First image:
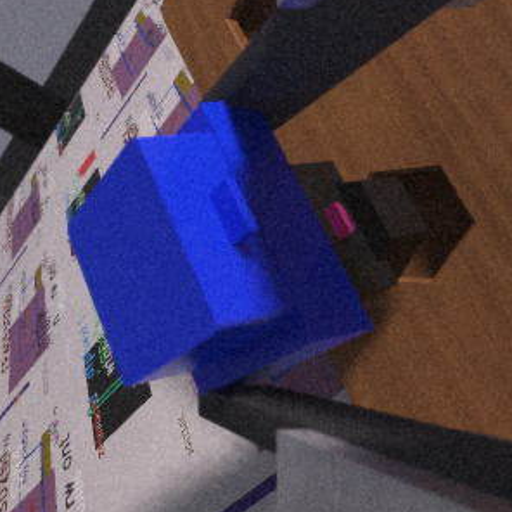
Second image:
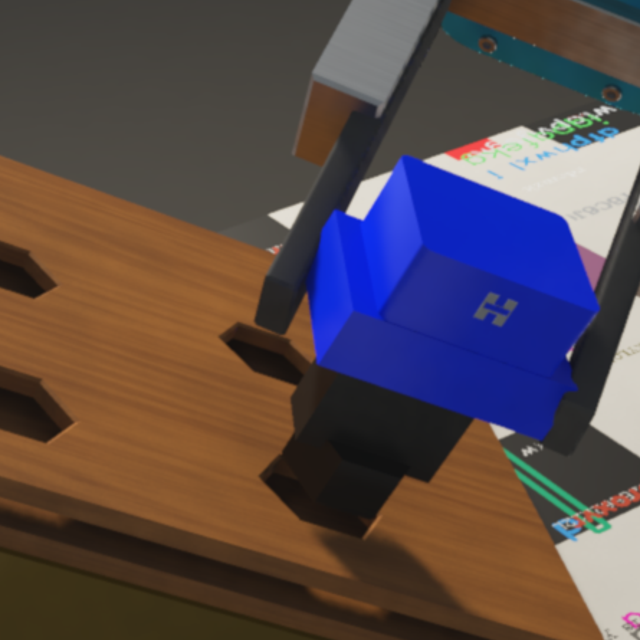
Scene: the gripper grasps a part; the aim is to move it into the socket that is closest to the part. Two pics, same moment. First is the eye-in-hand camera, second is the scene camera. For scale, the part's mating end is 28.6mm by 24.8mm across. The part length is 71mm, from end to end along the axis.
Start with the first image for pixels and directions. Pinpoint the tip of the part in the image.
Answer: [371, 230]

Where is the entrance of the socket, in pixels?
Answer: [399, 225]

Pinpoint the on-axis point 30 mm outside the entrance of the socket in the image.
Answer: [333, 226]

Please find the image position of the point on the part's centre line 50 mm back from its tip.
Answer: [211, 257]

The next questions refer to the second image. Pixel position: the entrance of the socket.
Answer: [321, 495]

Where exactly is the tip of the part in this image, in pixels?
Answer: [336, 474]

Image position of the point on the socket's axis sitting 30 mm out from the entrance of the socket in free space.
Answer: [379, 386]

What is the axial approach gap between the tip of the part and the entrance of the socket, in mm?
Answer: 7.8 mm

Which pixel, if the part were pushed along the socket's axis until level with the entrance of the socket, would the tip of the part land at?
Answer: [321, 502]

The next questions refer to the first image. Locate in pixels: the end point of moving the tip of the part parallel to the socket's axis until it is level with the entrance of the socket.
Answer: [387, 230]

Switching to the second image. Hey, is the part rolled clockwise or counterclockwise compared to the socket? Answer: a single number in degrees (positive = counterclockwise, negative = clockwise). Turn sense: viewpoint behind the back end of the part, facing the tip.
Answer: -0.4

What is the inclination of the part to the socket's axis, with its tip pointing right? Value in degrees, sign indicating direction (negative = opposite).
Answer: -4.6

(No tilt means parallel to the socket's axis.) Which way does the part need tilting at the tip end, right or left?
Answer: Right

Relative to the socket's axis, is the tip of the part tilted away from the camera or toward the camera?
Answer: Away

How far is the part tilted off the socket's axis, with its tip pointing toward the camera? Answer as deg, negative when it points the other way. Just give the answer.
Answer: -10.2

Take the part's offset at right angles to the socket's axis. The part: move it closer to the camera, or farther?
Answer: Farther

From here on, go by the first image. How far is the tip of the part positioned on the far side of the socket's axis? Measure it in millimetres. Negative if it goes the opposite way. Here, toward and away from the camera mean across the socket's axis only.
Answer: 2.8

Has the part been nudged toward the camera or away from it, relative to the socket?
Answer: Away from it
